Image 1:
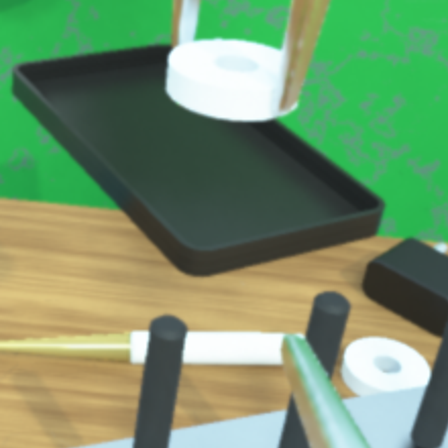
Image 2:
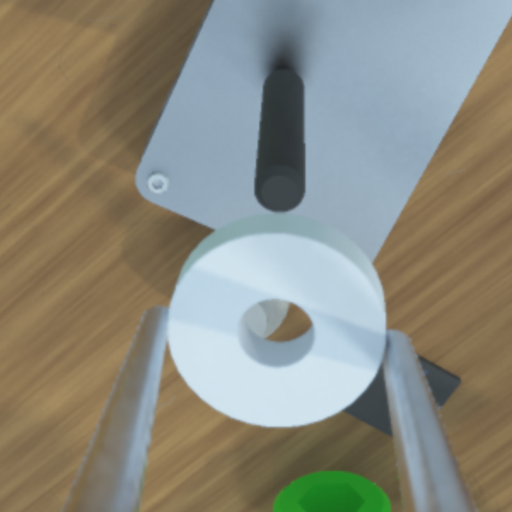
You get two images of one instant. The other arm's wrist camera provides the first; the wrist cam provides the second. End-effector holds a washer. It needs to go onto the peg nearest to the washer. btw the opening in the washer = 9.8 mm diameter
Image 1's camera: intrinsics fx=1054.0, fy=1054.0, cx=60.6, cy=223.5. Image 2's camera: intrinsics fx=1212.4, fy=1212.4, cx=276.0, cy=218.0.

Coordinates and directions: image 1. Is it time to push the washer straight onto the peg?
No. Swing the washer's tail end 2° towards the camera, pivoting on its leading end. Shift the washer 6 mm left and 6 mm towards the camera. Then guide it straight on.
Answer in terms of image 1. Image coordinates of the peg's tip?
(169, 322)
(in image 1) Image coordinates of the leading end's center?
(231, 93)
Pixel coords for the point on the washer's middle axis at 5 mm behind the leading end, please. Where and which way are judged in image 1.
(234, 71)
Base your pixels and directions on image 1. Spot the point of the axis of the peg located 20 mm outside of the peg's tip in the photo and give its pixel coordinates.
(180, 253)
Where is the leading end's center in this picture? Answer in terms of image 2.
(279, 309)
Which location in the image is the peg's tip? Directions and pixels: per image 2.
(279, 192)
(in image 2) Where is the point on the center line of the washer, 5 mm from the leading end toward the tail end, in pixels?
(276, 327)
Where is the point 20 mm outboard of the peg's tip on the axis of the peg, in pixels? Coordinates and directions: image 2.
(277, 240)
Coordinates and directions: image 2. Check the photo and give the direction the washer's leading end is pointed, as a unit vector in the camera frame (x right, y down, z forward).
[0.06, -0.39, 0.92]
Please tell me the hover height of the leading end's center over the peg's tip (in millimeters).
58 mm
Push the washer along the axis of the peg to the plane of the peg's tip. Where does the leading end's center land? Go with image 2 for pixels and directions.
(284, 149)
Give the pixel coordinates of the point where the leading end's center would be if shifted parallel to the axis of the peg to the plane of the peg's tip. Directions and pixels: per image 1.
(194, 311)
